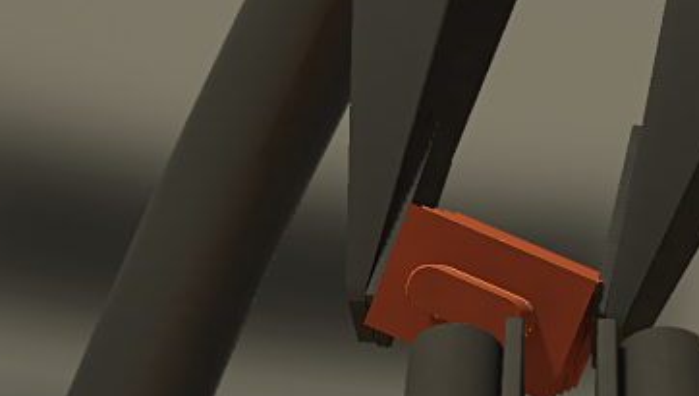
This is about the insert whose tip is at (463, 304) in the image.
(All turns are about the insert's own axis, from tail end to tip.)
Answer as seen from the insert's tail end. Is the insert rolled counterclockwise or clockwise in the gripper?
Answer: counterclockwise

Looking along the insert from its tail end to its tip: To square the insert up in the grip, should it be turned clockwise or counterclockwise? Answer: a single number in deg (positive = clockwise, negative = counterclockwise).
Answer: 17.3
